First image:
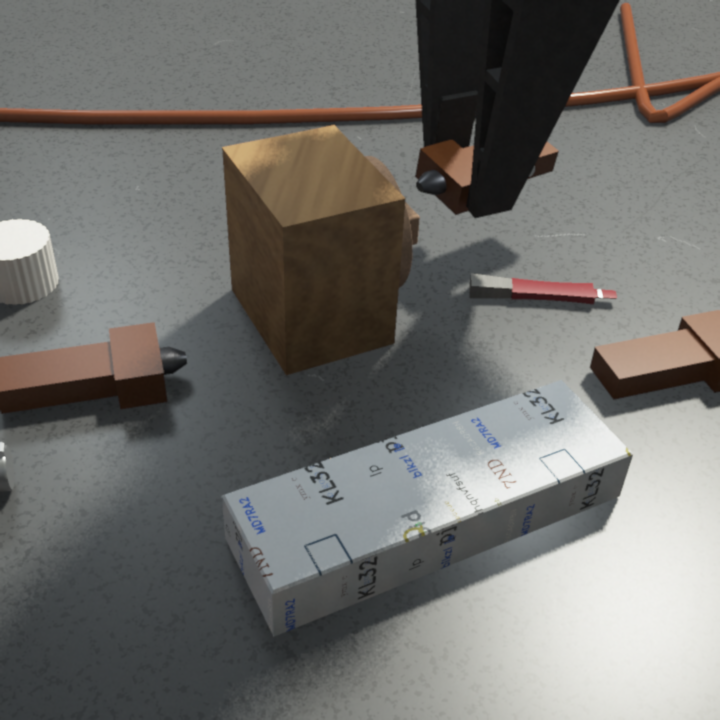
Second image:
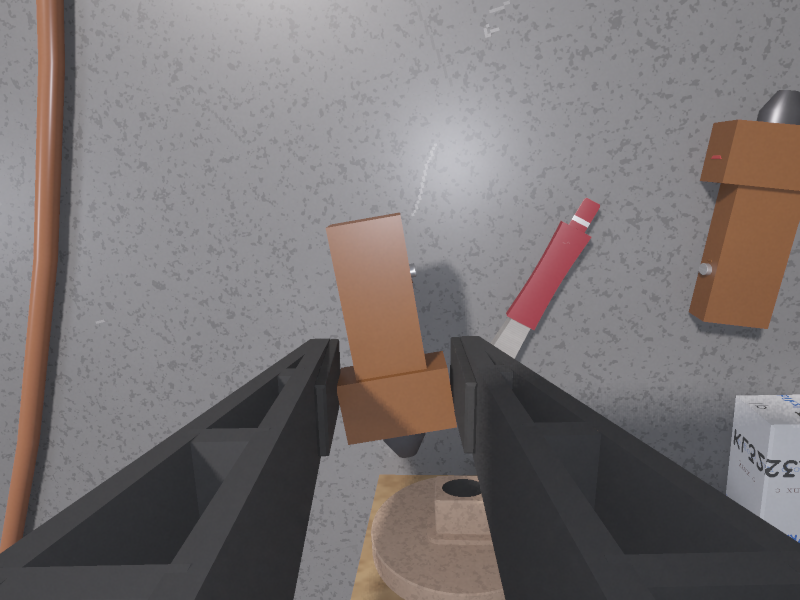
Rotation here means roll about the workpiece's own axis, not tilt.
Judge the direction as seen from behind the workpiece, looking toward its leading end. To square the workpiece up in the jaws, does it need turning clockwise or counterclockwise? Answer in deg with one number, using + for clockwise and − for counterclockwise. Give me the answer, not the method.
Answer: 0
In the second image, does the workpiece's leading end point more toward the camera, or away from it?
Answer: away
